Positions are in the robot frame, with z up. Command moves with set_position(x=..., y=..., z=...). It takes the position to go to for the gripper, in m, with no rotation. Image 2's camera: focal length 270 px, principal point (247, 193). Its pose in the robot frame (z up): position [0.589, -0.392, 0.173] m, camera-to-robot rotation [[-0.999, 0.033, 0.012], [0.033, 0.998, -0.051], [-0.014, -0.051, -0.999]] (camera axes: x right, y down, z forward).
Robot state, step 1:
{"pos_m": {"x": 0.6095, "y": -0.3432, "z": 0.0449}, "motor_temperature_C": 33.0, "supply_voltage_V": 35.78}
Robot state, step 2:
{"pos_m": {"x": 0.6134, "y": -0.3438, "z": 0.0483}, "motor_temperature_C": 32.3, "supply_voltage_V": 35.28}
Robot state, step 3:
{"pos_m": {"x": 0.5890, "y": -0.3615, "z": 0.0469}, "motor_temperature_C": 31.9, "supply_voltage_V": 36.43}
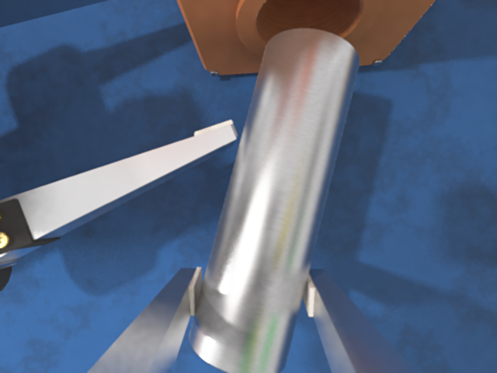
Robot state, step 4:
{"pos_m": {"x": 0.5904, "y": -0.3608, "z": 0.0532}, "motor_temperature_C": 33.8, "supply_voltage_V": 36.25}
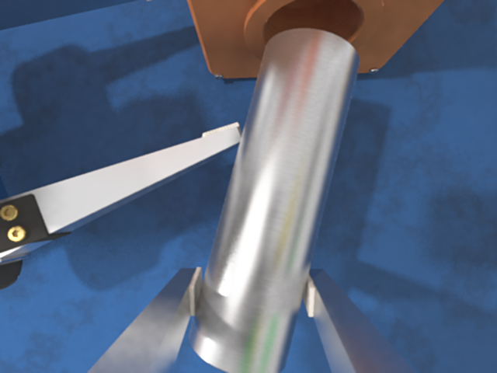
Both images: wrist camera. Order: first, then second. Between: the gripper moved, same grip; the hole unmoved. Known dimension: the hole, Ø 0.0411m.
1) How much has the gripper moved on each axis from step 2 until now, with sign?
{"x": -0.0230, "y": -0.0170, "z": 0.0049}
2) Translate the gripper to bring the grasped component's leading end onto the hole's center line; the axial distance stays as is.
set_position(x=0.5894, y=-0.3608, z=0.0511)
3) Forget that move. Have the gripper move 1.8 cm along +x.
set_position(x=0.6084, y=-0.3608, z=0.0532)
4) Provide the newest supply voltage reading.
36.25 V
